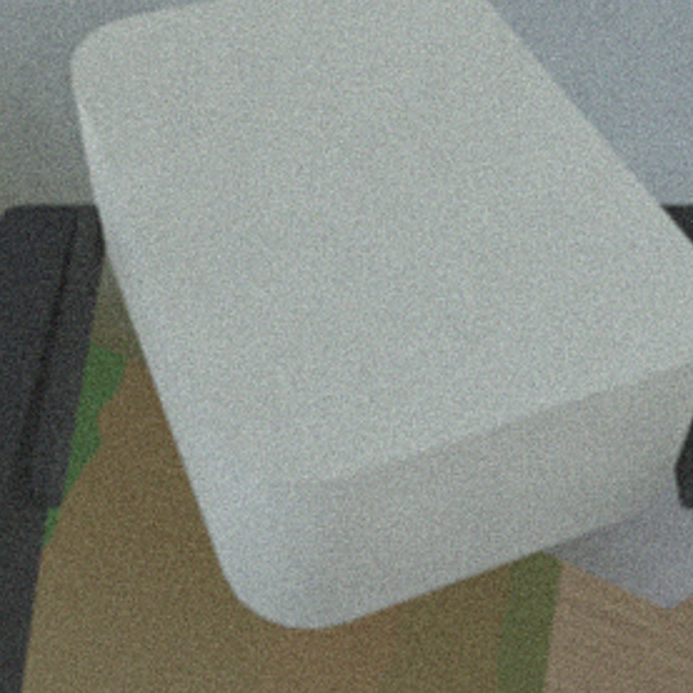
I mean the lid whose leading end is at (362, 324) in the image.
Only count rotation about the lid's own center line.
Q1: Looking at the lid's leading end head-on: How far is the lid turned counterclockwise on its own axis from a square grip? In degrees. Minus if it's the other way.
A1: -23

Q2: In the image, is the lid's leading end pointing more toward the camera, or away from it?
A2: away
